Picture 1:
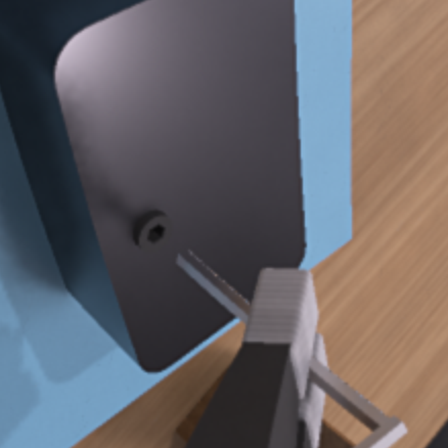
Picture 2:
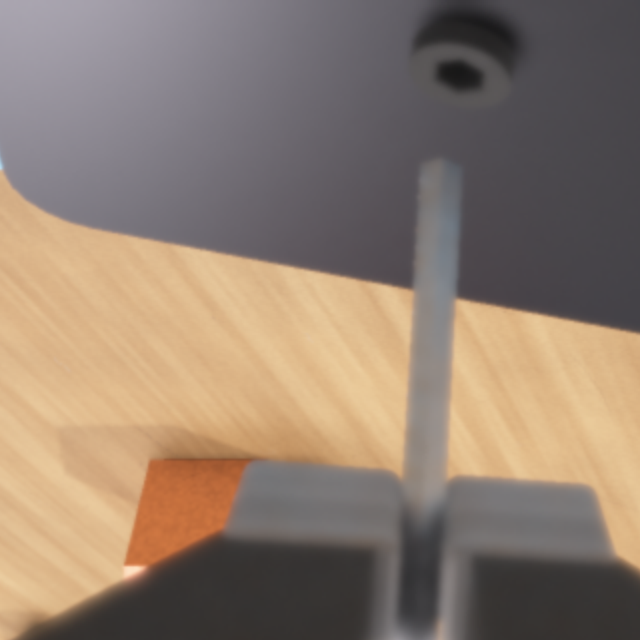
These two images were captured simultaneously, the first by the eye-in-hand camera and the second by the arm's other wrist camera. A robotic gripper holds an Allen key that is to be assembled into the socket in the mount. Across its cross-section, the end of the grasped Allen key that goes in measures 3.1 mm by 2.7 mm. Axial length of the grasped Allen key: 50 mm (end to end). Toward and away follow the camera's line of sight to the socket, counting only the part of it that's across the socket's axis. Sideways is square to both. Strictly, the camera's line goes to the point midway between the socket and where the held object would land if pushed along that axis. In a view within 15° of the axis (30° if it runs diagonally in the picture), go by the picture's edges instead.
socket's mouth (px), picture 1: (156, 234)
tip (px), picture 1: (183, 257)
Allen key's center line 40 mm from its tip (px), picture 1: (346, 396)
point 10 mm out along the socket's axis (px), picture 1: (192, 265)
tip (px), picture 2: (441, 170)
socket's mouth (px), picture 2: (459, 77)
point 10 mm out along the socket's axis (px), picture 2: (435, 200)
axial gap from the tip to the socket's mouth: 7.5 mm
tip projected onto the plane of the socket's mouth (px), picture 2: (459, 78)
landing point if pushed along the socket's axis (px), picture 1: (156, 234)
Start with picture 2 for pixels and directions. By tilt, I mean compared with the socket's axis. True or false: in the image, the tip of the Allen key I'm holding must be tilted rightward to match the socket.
True
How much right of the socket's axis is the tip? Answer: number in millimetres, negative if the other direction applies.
0.0
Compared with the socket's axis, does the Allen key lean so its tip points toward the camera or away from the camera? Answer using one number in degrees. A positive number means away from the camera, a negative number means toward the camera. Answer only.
4
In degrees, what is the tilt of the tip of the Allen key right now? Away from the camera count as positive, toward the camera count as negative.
+4°
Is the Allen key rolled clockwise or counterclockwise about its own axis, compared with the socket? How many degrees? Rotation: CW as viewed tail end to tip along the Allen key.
0°
